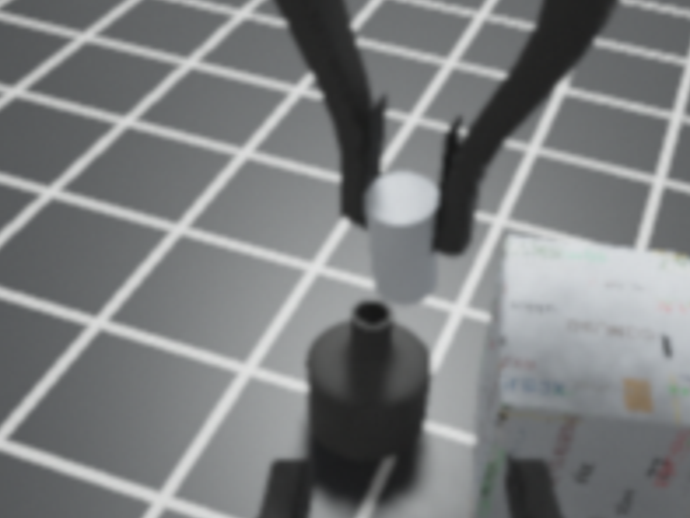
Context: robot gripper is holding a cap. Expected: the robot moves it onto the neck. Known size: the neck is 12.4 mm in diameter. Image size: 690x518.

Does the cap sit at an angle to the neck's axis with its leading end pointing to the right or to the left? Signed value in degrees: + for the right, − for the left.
5
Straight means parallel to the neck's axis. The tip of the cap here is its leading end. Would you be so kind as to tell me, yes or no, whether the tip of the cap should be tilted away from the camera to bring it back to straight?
No
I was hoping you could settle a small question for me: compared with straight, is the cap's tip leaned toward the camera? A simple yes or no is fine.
No
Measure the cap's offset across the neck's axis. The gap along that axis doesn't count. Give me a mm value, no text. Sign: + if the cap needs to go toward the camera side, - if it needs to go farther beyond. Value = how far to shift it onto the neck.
-5
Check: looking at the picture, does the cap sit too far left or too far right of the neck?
Too far right
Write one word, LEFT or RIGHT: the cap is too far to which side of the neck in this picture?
RIGHT
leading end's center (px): (405, 281)
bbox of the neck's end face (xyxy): [350, 297, 394, 328]
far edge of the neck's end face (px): (373, 298)
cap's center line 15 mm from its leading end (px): (403, 240)
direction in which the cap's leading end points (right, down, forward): [0.03, 0.54, 0.84]
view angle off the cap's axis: 42 degrees
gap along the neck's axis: 16 mm
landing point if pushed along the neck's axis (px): (401, 326)
